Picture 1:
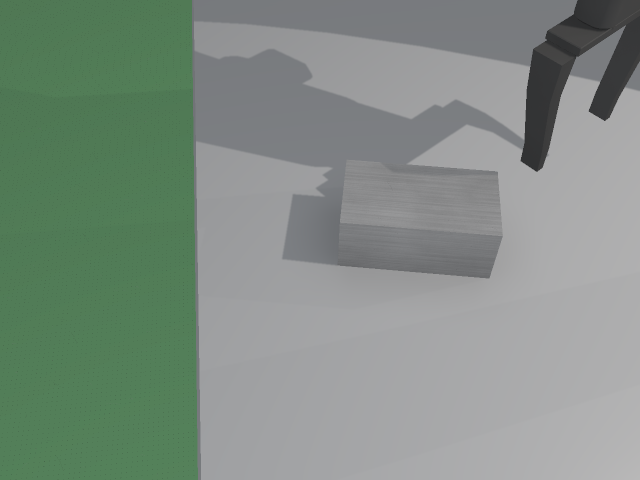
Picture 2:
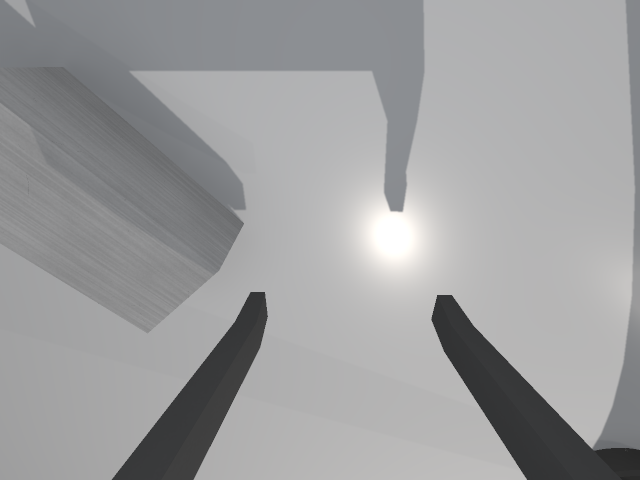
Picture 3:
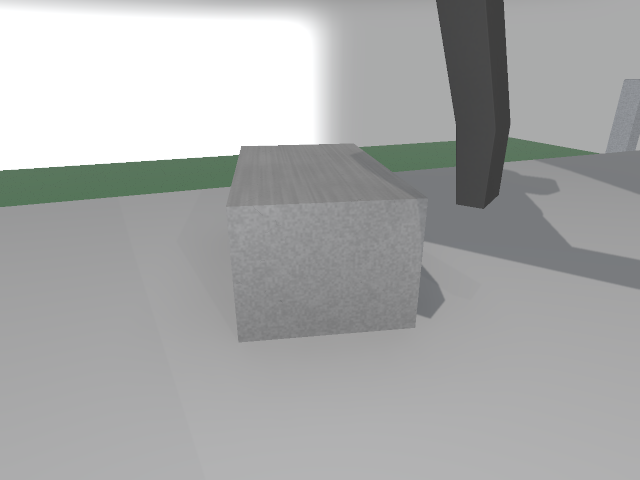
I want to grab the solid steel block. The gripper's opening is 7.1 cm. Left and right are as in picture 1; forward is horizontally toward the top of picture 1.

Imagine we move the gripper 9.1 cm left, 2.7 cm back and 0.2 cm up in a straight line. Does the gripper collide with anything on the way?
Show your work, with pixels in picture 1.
Path of the gripper's tip: (566, 138) to (438, 162)
Height above the table: 5.0 cm to 5.2 cm
Nothing is in the way.
Answer: No.
